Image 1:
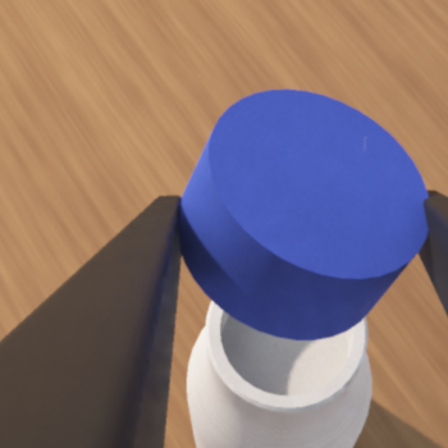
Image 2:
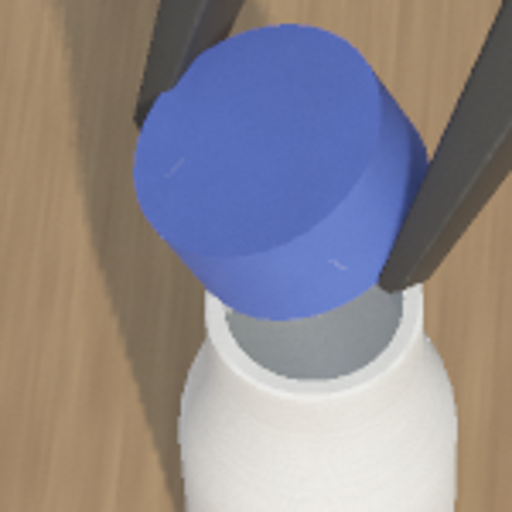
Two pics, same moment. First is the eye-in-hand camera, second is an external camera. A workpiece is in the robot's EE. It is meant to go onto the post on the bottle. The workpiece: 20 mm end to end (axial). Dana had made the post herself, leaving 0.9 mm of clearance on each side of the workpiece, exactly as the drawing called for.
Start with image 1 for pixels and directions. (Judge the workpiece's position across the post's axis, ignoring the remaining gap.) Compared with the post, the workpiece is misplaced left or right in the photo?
Left
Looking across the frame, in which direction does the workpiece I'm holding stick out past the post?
To the left.
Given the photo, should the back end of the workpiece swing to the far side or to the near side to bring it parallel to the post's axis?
Near side
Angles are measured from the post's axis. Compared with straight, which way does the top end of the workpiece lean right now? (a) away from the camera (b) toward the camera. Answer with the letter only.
a
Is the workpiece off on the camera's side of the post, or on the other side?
the other side
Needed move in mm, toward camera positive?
3.2 mm
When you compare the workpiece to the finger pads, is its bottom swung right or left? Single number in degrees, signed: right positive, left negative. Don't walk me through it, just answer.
-19
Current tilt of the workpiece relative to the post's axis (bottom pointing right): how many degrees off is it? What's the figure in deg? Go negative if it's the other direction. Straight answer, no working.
-17
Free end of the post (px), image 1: (286, 328)
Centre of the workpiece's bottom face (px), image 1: (281, 243)
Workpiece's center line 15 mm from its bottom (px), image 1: (311, 194)
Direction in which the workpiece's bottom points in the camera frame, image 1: [-0.32, 0.64, 0.70]
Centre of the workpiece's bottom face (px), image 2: (309, 204)
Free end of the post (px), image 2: (313, 301)
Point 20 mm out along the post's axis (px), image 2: (311, 240)
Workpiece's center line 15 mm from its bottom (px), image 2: (269, 156)
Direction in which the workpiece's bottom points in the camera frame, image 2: [0.38, 0.51, 0.77]
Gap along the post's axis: 38.8 mm
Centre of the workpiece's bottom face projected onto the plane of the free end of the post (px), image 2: (313, 326)
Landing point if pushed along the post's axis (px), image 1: (273, 312)
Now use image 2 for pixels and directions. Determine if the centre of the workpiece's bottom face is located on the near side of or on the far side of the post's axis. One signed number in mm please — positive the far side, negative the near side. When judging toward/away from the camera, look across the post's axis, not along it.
-4.6
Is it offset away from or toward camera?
Toward
